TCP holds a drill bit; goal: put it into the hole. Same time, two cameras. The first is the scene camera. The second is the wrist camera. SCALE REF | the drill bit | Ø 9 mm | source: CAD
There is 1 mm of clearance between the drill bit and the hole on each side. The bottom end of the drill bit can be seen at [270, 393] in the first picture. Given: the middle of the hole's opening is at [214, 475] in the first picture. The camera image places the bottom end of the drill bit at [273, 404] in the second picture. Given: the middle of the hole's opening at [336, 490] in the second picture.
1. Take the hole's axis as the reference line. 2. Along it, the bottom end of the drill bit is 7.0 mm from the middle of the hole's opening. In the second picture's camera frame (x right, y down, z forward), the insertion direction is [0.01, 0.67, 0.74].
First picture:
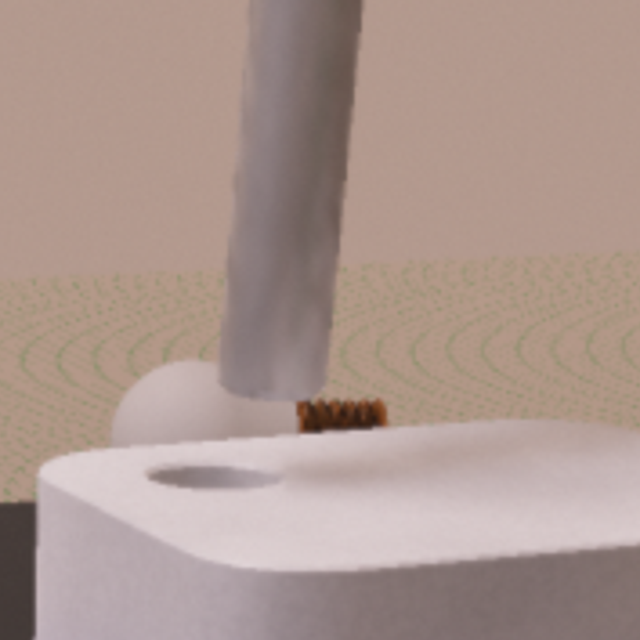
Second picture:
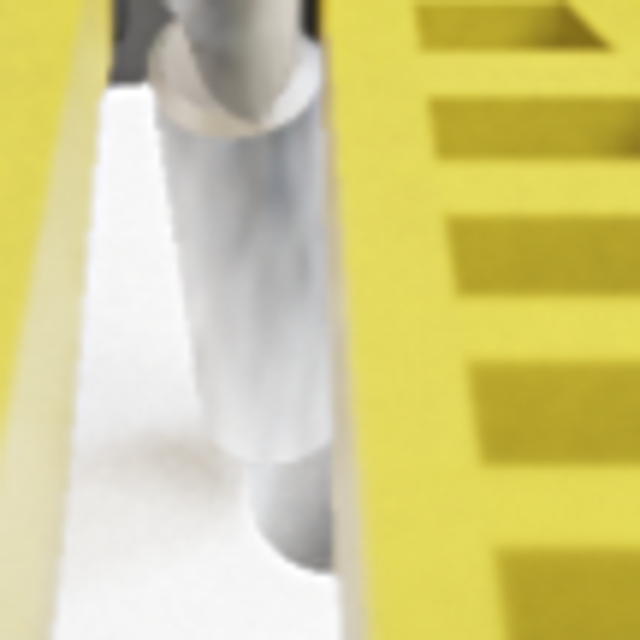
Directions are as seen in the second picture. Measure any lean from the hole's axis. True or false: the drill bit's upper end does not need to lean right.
false
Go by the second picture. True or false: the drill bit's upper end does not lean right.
true
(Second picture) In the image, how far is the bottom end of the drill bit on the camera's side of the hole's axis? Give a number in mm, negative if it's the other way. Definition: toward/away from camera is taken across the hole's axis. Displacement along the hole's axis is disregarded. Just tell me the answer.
-2
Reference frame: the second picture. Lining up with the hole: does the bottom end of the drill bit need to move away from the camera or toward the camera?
Toward
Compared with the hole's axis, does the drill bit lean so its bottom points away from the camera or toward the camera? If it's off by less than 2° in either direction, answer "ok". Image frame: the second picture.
ok
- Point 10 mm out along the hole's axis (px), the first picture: [218, 355]
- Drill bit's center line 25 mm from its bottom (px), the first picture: [298, 80]
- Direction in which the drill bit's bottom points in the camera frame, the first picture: [-0.05, 0.95, 0.32]
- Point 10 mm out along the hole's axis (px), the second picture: [337, 408]
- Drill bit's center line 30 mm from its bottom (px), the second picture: [239, 114]
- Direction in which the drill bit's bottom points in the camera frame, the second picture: [0.06, 0.67, 0.74]
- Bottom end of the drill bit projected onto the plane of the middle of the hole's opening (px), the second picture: [274, 461]
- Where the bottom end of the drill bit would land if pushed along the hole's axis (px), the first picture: [266, 477]
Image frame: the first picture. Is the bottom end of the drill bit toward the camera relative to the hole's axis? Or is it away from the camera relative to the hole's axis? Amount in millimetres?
Toward, 1 mm
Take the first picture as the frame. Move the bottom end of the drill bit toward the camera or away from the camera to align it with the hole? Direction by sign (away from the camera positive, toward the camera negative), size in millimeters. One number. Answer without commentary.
+1
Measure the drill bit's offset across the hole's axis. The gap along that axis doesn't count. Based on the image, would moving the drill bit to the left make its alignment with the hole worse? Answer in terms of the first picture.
No
